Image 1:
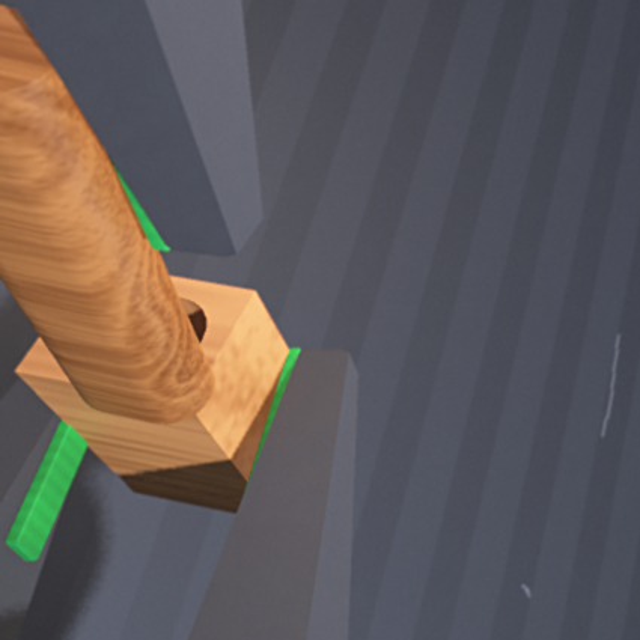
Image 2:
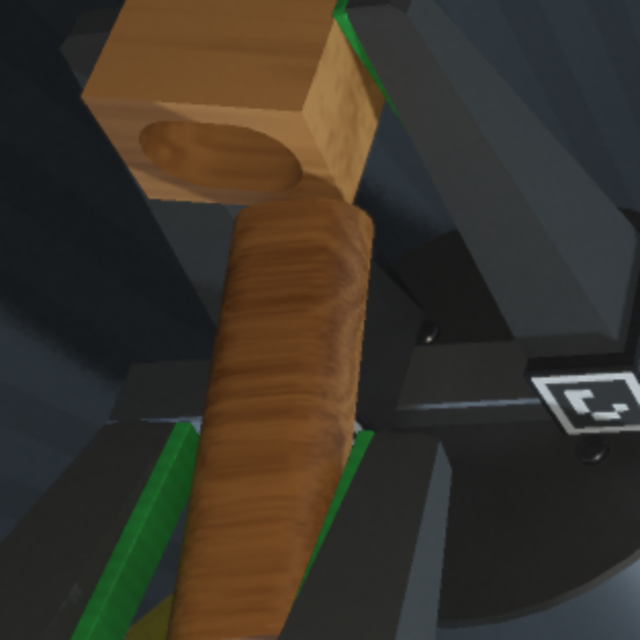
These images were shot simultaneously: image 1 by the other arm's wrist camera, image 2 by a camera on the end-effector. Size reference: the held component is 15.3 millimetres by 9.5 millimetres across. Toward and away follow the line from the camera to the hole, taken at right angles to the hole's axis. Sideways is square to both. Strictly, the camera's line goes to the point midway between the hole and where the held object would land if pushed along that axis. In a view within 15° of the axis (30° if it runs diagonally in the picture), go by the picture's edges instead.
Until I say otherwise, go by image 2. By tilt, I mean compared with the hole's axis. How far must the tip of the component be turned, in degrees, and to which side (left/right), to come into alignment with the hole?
8 degrees, right
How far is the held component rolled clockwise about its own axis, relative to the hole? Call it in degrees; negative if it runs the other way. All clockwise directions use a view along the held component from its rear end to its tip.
-3
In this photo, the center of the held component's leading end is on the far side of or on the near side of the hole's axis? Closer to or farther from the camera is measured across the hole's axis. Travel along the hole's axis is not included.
Far side
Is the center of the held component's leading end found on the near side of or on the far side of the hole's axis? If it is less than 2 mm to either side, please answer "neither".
Far side
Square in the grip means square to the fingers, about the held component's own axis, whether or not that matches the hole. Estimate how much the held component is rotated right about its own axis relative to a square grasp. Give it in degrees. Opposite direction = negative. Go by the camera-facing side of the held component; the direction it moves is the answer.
0
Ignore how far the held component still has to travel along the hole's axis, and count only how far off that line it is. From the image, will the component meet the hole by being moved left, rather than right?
Yes
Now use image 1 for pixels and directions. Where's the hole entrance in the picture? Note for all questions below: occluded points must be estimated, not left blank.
(138, 330)
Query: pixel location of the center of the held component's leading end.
(147, 383)
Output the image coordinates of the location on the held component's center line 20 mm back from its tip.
(93, 286)
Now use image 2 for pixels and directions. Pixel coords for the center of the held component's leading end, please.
(304, 225)
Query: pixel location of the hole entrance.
(221, 157)
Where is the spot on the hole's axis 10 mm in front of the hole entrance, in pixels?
(194, 228)
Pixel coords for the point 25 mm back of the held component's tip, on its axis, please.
(280, 410)
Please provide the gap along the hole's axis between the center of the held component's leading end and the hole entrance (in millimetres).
3
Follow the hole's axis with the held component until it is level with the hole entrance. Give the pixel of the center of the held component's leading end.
(310, 207)
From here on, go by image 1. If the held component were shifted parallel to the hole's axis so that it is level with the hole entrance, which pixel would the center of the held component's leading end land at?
(157, 395)
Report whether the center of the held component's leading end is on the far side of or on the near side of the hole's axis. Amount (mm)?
11 mm to the near side
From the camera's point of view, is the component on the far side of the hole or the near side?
The near side
